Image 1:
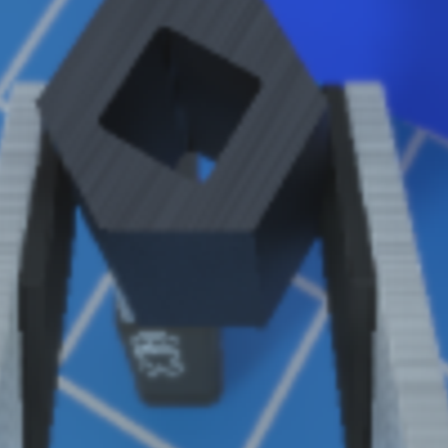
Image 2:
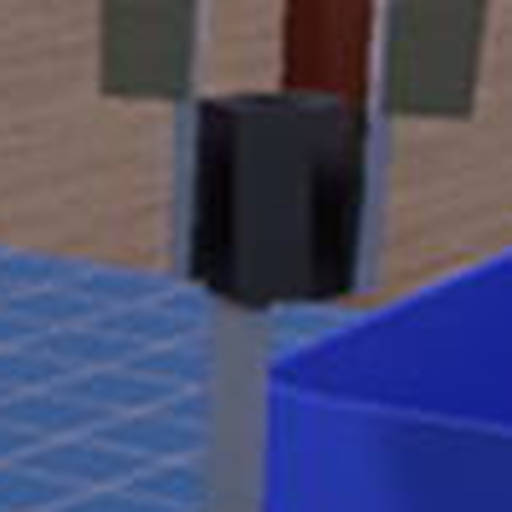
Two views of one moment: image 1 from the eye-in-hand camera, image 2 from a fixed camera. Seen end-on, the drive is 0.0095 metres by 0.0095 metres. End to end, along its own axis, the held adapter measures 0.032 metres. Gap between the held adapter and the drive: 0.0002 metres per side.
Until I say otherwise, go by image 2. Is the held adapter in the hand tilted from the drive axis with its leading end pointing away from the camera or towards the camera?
towards

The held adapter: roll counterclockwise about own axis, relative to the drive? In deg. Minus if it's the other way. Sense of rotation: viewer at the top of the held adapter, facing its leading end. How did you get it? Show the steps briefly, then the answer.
Across its leading end, its midline runs from [221, 286] to [328, 299]
Matched to the drive, that would run from [212, 292] to [337, 293]
So it's rolled about 31° clockwise
Answer: -31

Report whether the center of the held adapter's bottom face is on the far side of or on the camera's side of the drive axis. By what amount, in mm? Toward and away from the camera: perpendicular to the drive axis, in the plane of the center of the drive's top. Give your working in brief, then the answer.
Image 2: leading end at [274, 293], drive at [241, 304]
Image 1: leading end at [204, 218], drive at [149, 200]
Let g be the gap along the axis, d the offset away from image 2's camera, and s the offset to the right in image 2
s ≈ 5.3 mm
In image 2 it looks 2.0 mm out along the axis: 0.97 g + 0.23 d = 2.0
In image 1 it looks -2.6 mm out along the axis: 0.25 g + 0.95 d - 0.19 s = -2.6
Solving: g = 2.6 mm, d = -2.4 mm
Answer: camera's side, 2.4 mm
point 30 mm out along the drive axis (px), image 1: [132, 107]
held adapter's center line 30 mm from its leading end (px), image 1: [182, 109]
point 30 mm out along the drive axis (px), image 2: [248, 123]
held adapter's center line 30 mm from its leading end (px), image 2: [274, 109]
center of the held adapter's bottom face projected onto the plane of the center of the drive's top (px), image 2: [274, 308]
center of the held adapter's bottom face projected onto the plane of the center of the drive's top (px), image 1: [205, 224]

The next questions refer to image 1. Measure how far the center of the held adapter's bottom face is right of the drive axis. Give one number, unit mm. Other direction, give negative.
+5.3

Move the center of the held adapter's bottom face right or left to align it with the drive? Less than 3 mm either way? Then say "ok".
left
